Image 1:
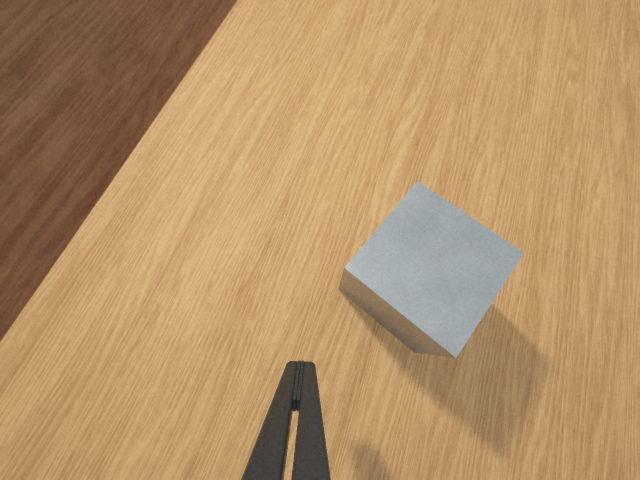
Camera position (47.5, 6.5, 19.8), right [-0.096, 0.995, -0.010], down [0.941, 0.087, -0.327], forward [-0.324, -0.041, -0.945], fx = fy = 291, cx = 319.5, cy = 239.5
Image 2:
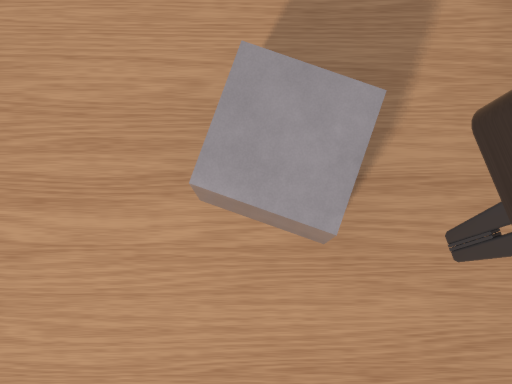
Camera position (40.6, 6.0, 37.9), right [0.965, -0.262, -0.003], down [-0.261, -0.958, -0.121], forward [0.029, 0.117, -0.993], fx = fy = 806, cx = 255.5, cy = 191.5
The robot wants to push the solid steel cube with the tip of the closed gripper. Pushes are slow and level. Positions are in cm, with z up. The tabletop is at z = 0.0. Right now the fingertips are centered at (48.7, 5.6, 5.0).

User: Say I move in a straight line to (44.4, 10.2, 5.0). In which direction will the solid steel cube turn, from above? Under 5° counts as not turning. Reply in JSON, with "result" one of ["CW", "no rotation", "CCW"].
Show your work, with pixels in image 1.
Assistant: The push goes from (301, 365) to (401, 283).
In image 1, it goes mostly right.
The center of mass is at (415, 274). Projected to the push's height, it's at (426, 266).
The push's line passes through the center of mass.
Pushing right, through the center of mass, slides it with almost no turn.
Answer: {"result": "no rotation"}

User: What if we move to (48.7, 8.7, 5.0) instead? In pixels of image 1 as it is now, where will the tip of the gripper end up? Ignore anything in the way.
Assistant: (368, 372)

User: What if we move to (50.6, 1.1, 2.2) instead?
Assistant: (219, 390)

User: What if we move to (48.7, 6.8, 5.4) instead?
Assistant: (327, 369)

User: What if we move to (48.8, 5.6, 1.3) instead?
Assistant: (305, 361)

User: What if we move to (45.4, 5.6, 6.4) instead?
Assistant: (307, 289)

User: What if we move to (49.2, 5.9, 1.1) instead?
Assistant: (310, 370)

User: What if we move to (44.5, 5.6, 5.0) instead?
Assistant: (310, 276)
